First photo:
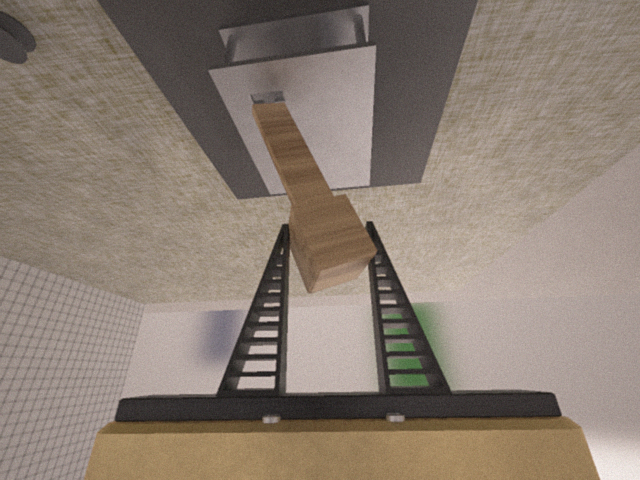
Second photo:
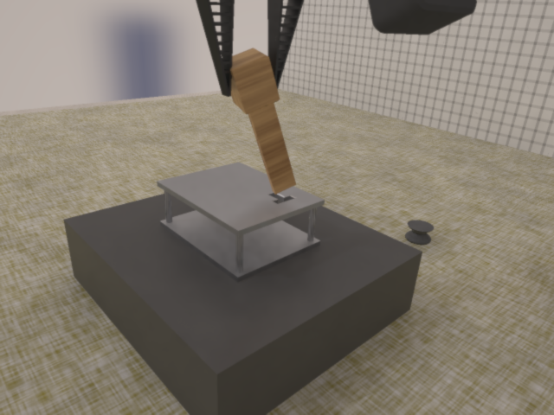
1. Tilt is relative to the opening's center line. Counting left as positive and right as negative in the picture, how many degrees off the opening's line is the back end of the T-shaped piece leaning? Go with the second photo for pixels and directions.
16.3°
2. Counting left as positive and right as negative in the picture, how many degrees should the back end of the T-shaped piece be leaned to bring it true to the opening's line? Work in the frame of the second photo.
-16.3°
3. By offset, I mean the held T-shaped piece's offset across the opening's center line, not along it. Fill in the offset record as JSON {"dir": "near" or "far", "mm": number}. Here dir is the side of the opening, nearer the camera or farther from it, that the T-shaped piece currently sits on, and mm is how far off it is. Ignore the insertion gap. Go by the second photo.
{"dir": "near", "mm": 1.7}
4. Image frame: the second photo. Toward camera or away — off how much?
1.7 mm toward the camera.
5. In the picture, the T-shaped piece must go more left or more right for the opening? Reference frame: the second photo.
More left
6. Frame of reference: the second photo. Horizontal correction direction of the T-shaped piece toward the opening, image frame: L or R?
L
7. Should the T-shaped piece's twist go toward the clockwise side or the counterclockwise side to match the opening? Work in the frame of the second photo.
counterclockwise
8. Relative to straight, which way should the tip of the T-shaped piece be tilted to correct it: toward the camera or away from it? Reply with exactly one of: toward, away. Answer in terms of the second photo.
toward
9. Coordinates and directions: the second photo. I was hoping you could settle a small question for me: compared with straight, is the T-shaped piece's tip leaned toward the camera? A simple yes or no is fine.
No
